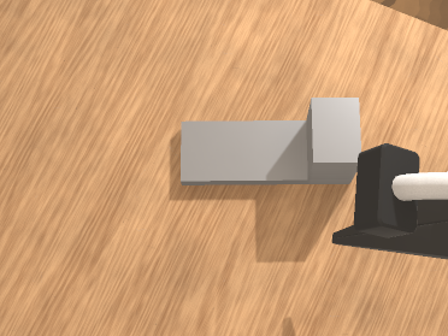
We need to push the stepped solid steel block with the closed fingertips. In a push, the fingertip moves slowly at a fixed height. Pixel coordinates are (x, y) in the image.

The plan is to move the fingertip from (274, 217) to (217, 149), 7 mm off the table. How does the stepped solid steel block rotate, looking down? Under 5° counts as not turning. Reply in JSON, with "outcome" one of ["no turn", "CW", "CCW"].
{"outcome": "CW"}
